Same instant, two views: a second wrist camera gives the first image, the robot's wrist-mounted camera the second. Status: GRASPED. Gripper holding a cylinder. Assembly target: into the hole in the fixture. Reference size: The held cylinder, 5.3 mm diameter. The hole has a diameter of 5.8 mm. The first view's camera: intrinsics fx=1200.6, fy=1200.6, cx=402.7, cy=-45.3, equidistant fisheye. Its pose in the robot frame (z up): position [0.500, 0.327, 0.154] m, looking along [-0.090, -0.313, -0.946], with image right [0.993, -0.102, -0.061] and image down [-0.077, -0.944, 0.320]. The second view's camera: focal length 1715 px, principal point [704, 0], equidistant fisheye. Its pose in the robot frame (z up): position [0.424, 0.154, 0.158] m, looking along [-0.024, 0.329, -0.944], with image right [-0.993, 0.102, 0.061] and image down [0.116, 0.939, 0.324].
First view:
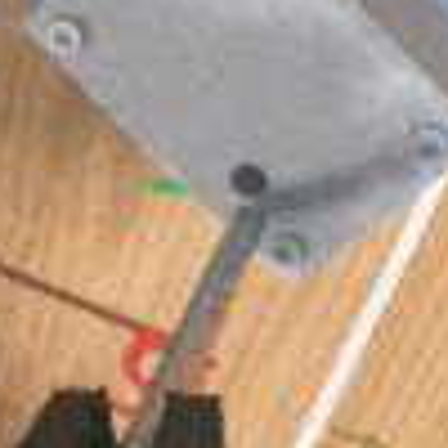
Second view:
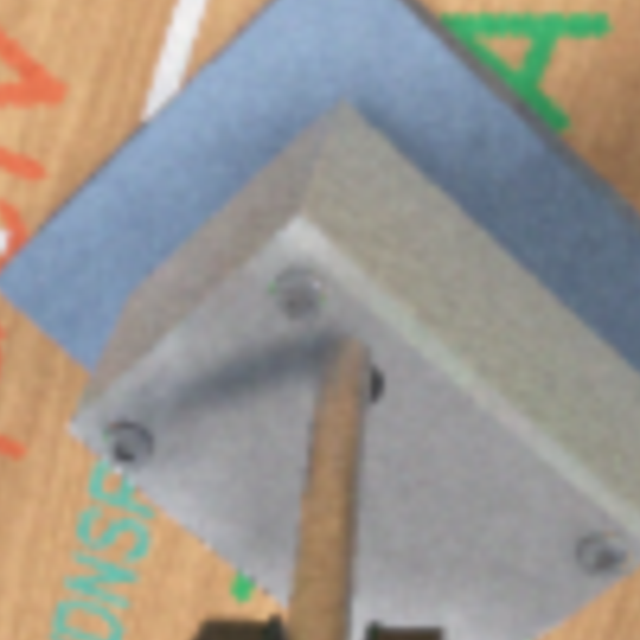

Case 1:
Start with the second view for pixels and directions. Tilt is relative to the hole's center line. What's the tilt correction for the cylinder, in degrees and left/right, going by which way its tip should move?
4° right
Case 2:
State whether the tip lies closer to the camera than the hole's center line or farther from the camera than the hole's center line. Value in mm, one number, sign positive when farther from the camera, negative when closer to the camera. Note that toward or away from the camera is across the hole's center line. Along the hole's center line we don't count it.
-4.7
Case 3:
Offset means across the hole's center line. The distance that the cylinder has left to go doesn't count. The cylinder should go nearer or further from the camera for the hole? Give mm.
Further, 4.7 mm.
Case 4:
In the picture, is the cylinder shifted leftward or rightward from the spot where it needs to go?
It's shifted leftward.
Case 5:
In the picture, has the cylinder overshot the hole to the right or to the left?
It has overshot to the left.
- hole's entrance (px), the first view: [248, 180]
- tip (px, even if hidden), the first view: [249, 220]
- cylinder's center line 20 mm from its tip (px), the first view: [213, 297]
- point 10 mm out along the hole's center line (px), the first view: [236, 215]
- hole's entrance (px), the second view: [357, 383]
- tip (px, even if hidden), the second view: [346, 357]
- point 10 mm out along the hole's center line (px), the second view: [345, 435]
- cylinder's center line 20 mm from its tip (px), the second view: [334, 467]
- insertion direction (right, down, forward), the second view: [-0.06, -0.32, 0.94]
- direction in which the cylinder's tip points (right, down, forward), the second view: [-0.13, -0.32, 0.94]
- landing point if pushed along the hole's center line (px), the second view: [350, 342]
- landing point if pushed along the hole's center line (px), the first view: [252, 210]
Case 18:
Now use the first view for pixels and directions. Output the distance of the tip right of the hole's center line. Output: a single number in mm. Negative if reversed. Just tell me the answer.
1.9
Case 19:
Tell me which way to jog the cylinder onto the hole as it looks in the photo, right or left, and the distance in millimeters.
Left, 1.9 millimeters
